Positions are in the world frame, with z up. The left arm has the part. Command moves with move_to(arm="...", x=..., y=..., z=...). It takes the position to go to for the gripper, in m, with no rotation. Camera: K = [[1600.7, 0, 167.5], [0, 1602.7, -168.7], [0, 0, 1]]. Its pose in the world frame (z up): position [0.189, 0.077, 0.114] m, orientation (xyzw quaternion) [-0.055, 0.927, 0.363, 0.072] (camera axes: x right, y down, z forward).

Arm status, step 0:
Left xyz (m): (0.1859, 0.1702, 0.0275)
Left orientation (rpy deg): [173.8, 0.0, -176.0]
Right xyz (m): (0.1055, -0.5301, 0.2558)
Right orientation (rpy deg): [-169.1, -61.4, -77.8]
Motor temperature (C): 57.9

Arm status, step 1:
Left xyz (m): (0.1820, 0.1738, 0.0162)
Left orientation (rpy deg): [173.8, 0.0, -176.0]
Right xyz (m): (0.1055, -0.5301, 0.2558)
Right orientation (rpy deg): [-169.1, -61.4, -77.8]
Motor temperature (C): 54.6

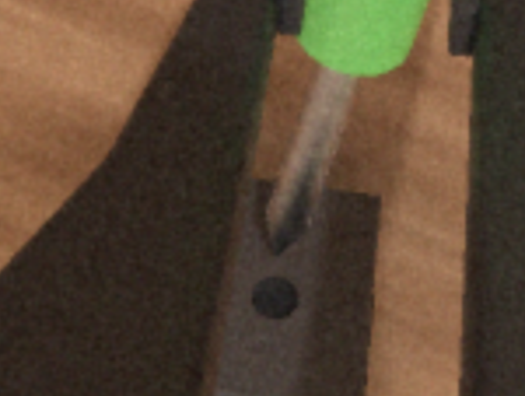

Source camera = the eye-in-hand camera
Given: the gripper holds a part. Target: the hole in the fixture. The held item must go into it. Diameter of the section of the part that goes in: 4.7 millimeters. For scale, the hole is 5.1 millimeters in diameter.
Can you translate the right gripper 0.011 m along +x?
move_to(arm="right", x=0.1165, y=-0.5301, z=0.2558)

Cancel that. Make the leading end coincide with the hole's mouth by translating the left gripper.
move_to(arm="left", x=0.1814, y=0.1766, z=0.0196)
